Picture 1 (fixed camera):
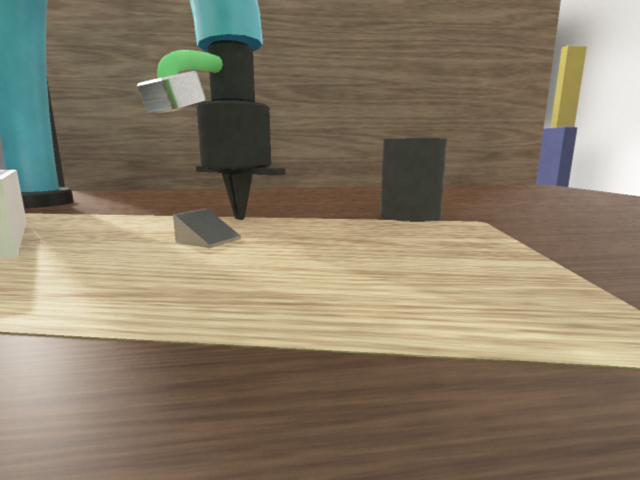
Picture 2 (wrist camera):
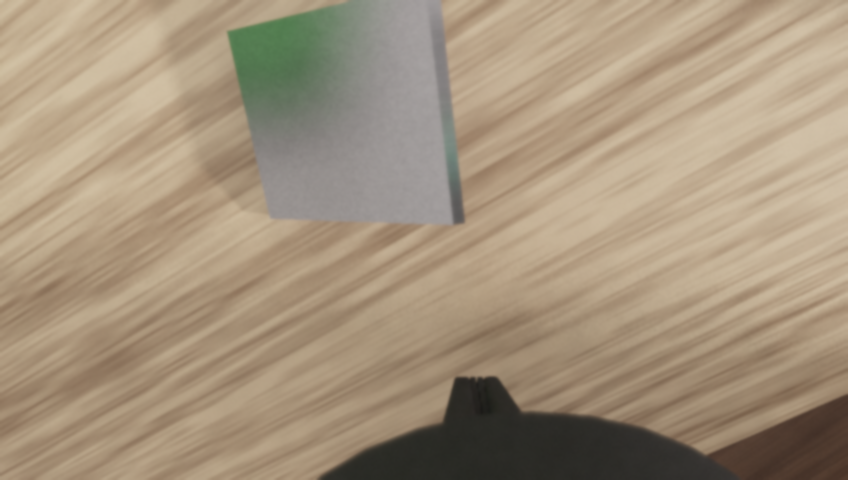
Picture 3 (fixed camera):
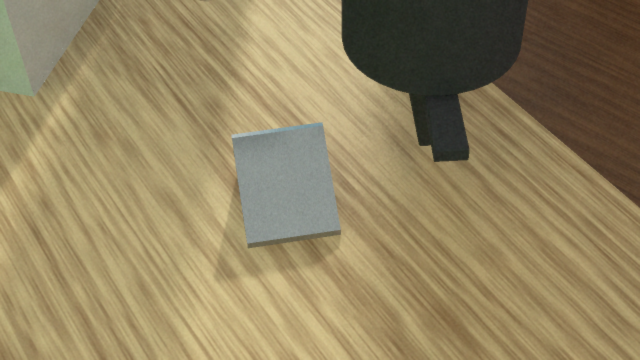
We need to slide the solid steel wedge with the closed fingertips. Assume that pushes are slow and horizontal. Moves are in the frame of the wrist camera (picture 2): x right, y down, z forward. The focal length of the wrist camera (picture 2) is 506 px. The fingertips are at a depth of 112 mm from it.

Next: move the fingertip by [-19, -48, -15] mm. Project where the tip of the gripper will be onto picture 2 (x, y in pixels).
[385, 159]

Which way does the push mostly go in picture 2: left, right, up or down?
up

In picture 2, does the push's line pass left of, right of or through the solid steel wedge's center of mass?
Through it

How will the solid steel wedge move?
It slides along with almost no turn.
